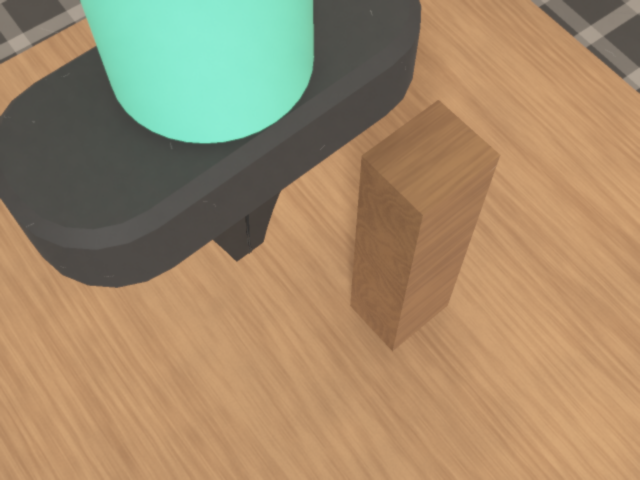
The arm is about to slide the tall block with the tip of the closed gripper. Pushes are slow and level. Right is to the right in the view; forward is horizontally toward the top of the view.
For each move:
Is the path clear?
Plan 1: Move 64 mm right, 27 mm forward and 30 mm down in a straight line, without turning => No.
